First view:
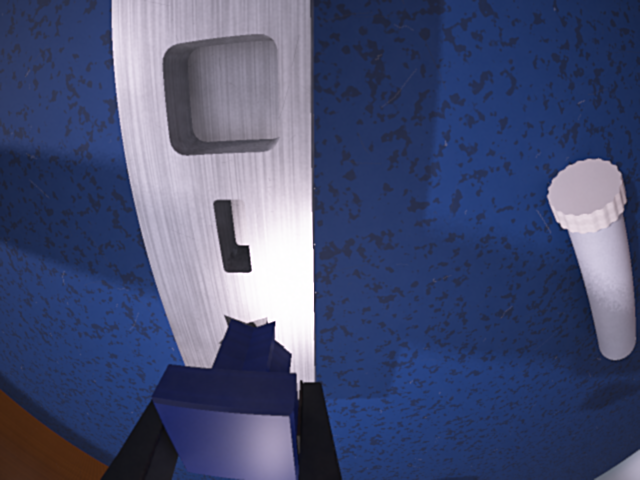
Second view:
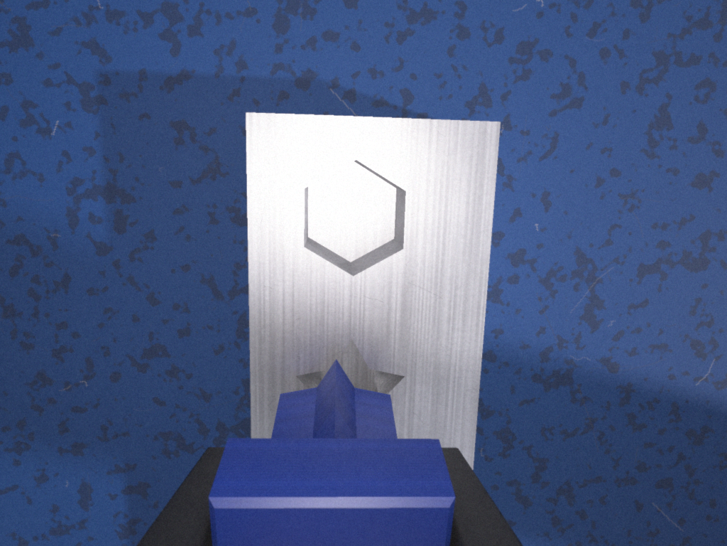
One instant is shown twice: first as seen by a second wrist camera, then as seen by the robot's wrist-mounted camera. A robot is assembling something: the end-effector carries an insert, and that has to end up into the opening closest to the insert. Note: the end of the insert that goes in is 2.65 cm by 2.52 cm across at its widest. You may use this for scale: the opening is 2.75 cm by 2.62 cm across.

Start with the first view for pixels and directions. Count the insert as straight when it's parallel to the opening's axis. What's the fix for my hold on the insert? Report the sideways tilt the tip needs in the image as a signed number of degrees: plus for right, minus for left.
-2°

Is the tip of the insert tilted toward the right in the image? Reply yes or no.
yes

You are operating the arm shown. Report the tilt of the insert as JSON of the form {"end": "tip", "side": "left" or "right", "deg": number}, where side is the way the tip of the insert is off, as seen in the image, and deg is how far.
{"end": "tip", "side": "right", "deg": 2}

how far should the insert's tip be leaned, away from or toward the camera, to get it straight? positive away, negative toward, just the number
-8°

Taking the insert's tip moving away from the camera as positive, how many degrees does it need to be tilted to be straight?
-8°

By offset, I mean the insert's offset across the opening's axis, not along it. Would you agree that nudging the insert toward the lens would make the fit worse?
Yes

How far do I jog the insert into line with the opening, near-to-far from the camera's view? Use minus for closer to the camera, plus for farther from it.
+3 mm

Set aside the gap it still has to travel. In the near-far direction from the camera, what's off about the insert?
It's too near the camera.

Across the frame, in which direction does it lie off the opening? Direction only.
right

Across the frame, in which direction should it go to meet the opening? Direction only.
left

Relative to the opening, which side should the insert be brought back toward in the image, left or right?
Left
